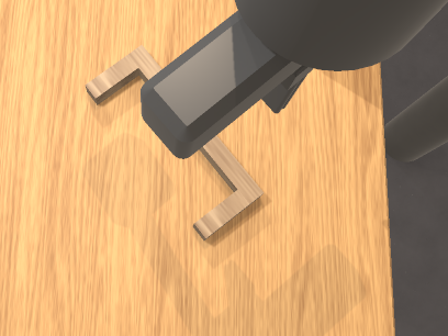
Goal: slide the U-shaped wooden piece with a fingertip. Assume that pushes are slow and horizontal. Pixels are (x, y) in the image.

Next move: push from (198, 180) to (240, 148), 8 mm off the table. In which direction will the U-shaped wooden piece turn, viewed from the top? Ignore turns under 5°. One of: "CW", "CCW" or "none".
CCW
